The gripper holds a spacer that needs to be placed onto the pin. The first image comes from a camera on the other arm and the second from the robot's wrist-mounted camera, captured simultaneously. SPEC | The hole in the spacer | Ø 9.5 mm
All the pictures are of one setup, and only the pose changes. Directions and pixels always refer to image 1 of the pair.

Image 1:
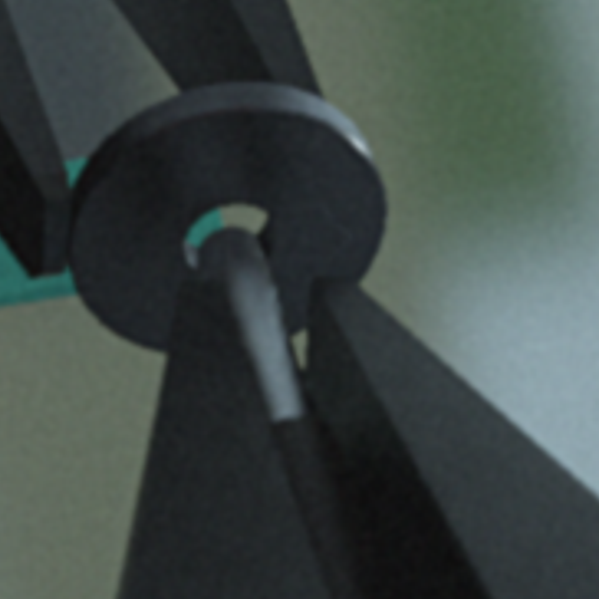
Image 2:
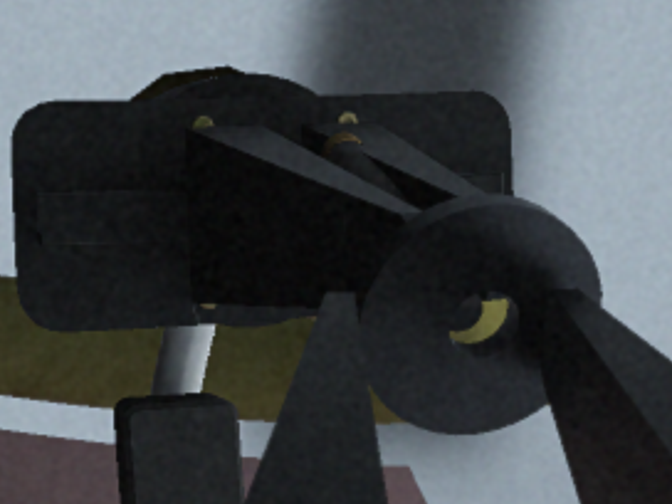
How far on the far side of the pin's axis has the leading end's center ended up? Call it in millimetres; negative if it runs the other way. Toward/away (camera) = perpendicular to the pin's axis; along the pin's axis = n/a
1.2

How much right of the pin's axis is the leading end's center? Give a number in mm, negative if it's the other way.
0.6

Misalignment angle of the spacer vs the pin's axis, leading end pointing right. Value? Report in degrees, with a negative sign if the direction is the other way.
0

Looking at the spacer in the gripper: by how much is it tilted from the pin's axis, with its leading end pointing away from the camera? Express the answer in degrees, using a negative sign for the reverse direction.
0

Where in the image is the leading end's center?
(231, 242)

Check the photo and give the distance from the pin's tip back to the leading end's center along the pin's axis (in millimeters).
2.3 mm

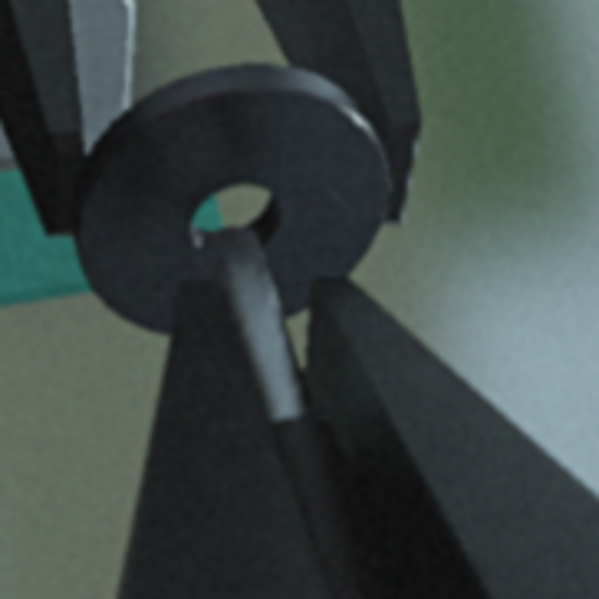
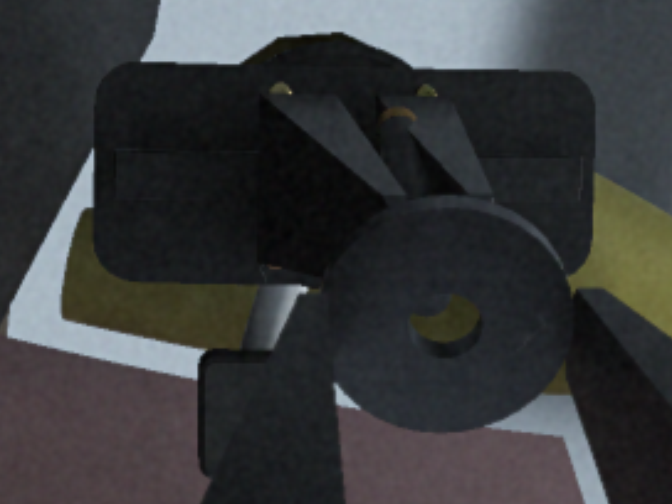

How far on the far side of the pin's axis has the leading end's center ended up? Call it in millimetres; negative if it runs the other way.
0.7

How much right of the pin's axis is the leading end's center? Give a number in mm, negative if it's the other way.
1.7

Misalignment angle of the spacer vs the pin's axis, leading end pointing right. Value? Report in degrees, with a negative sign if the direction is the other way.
3

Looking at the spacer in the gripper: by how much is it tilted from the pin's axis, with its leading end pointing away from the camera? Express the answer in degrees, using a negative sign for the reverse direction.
1

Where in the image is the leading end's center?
(237, 222)

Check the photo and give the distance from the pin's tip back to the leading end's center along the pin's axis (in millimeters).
4.3 mm

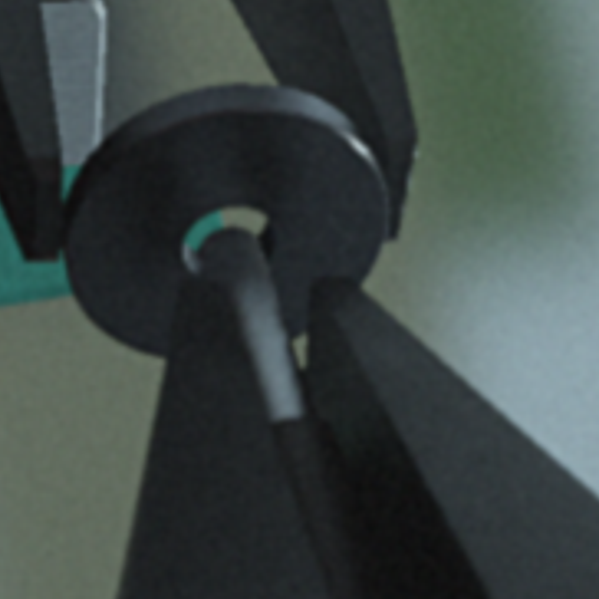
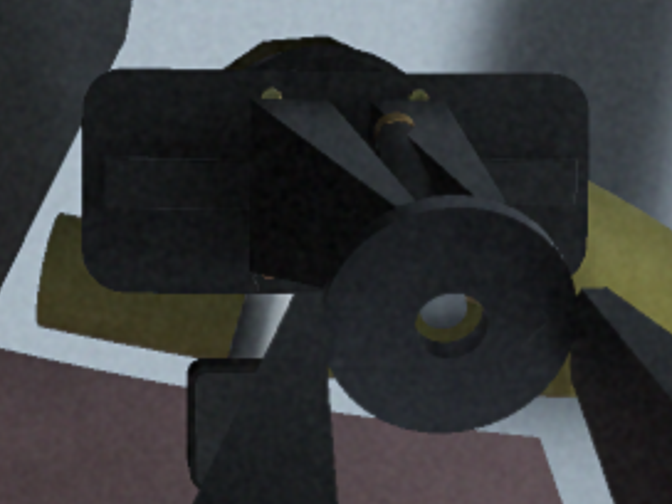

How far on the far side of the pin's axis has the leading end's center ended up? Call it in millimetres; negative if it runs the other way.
0.1

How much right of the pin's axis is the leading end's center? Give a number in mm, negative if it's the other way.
0.4

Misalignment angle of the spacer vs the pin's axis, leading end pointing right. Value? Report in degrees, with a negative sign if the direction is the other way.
0

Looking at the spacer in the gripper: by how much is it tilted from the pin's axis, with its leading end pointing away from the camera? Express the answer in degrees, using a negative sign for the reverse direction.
0

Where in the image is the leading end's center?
(230, 245)

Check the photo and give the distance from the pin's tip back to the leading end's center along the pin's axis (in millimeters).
0.7 mm

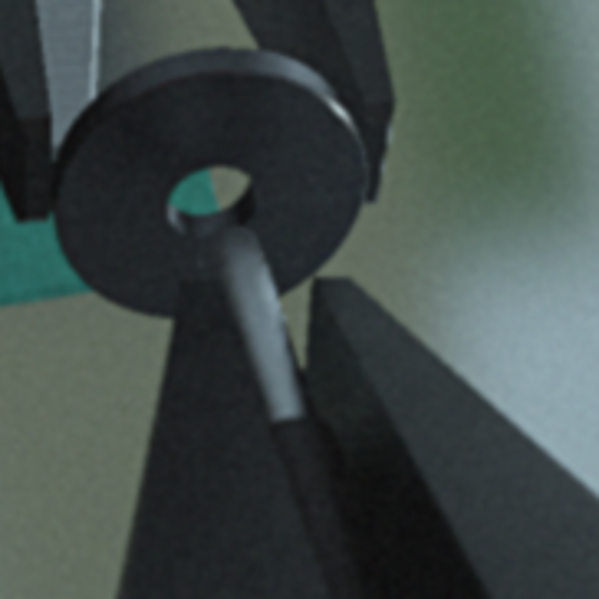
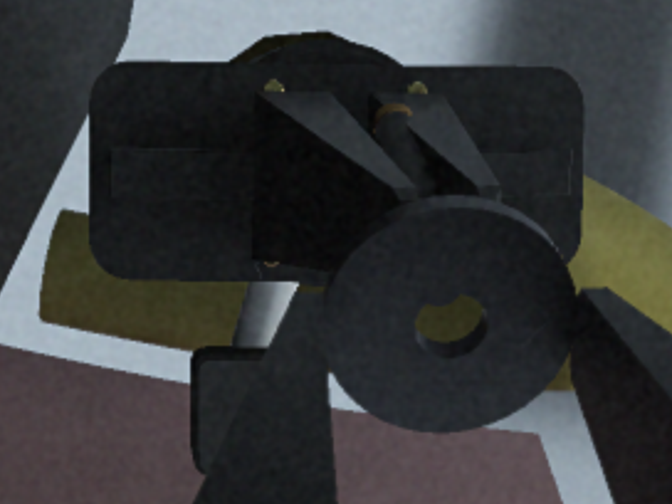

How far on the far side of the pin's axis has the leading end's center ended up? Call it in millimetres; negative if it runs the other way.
0.0

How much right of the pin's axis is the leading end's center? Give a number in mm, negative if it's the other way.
0.0

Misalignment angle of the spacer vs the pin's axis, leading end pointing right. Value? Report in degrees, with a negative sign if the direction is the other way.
0

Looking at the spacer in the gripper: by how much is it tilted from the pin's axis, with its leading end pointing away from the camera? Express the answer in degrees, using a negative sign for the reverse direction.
0

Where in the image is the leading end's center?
(213, 204)

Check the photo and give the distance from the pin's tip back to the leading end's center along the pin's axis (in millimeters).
7.5 mm

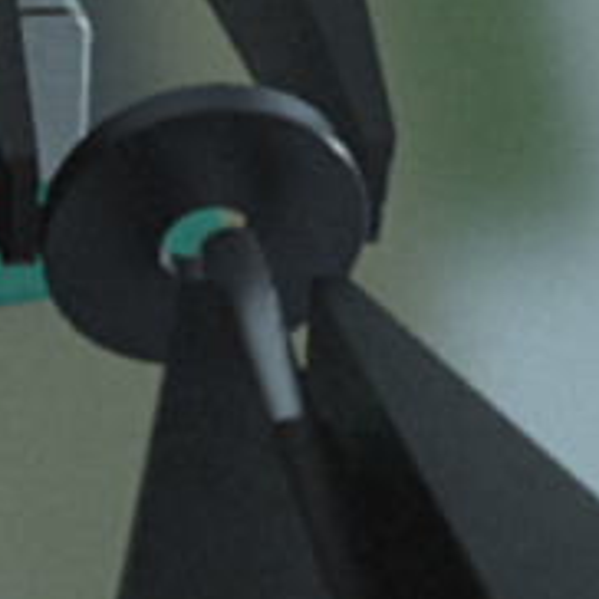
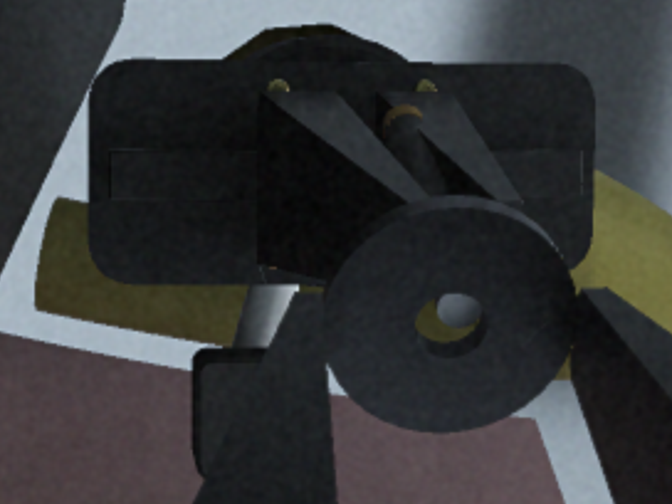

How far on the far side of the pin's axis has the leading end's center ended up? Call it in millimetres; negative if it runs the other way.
-0.7

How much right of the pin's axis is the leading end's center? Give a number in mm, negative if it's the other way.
-1.7

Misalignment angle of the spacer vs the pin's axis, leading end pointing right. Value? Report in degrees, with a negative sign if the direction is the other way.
1

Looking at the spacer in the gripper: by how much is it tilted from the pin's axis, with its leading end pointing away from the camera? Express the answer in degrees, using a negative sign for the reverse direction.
-1

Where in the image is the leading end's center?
(208, 246)

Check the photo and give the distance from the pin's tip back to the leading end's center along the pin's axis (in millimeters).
0.5 mm

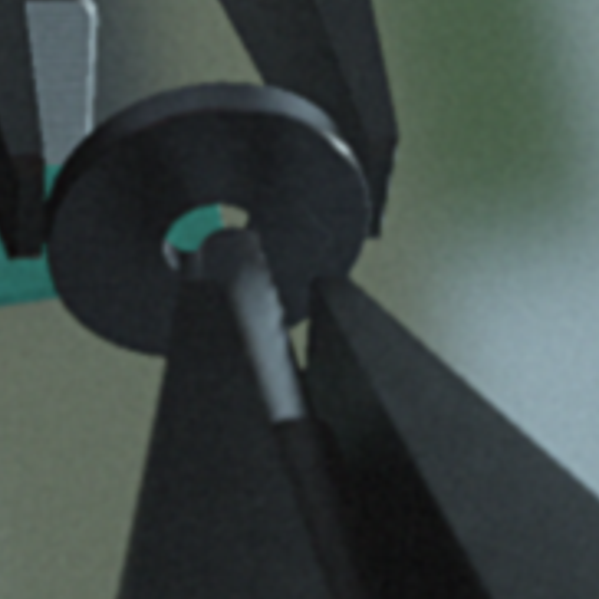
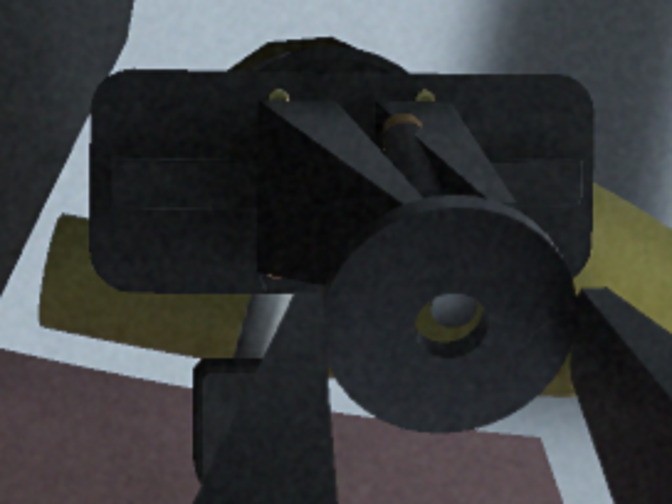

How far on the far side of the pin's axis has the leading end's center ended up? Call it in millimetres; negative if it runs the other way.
0.0

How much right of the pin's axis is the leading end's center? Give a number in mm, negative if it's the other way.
-1.4

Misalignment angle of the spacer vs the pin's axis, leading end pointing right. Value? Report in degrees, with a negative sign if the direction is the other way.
0

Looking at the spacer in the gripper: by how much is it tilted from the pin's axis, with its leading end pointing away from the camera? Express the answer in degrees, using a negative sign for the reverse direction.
0

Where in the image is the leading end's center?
(211, 243)

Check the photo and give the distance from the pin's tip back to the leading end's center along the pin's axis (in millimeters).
1.8 mm
